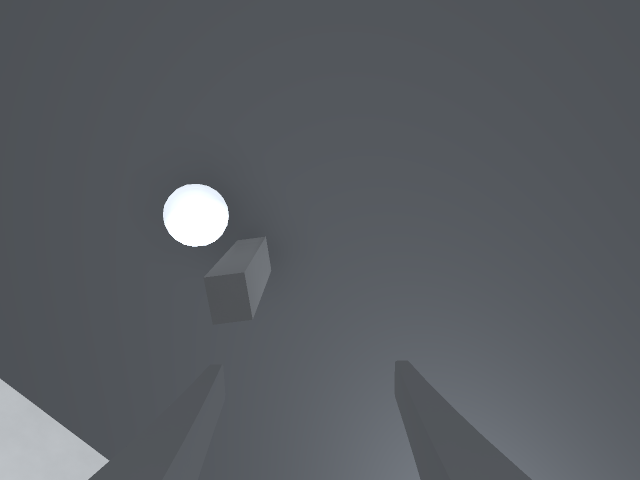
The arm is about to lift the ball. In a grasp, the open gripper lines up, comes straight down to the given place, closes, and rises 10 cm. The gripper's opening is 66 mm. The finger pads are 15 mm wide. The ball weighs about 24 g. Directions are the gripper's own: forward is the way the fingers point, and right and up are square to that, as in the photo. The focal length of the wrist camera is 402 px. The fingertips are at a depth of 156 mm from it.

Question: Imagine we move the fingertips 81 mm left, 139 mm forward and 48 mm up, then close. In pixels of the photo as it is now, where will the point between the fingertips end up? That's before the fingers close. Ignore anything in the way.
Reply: (194, 211)

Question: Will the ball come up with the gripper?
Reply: Yes.
